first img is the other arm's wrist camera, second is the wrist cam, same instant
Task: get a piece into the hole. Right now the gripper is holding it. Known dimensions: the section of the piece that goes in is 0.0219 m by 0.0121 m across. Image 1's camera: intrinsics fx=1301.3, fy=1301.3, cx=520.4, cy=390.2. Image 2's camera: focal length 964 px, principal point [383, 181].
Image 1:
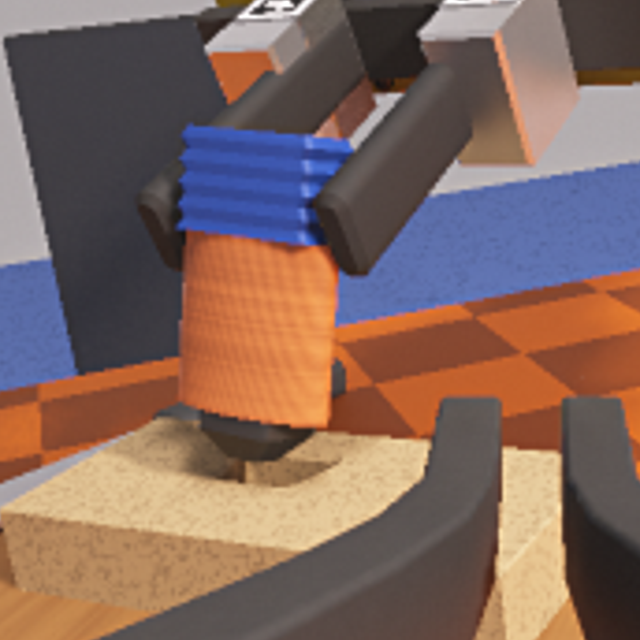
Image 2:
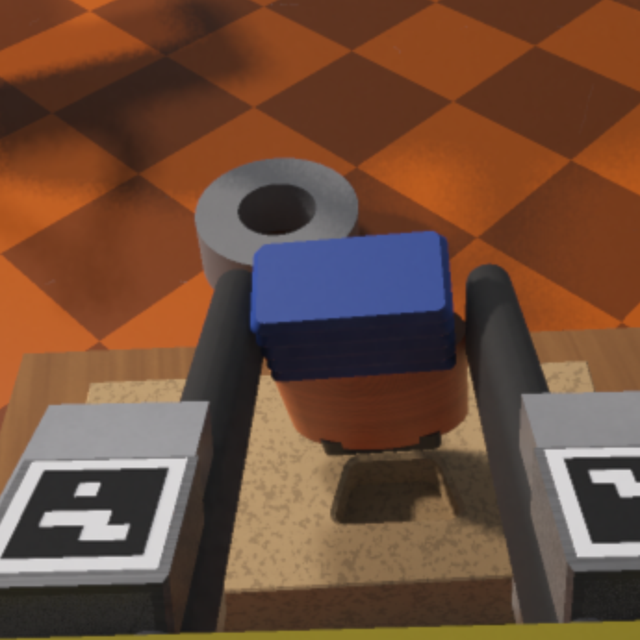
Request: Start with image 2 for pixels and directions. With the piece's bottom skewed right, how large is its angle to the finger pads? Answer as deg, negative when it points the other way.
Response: +5.3
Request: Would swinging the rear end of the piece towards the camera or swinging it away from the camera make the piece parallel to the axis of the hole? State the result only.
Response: away
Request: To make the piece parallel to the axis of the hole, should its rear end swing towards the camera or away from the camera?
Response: away
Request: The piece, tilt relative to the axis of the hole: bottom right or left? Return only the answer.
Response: right
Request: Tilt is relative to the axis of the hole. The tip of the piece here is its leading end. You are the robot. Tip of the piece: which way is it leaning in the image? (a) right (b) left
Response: a
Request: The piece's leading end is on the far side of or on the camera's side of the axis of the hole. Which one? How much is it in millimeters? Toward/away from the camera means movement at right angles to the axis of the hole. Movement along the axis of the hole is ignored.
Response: far side, 8.3 mm
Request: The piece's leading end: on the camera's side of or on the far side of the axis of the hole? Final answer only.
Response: far side
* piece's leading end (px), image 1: [248, 457]
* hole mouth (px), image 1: [271, 467]
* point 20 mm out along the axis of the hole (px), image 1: [254, 370]
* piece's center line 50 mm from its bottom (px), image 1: [264, 186]
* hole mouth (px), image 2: [396, 487]
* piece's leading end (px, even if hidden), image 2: [384, 431]
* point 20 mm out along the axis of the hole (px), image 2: [396, 423]
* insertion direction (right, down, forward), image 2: [0.00, 0.77, 0.64]
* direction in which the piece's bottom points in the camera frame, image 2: [0.08, 0.58, 0.81]
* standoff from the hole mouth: 5.8 mm
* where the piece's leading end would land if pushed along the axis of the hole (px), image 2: [384, 449]
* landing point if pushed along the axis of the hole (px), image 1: [253, 486]
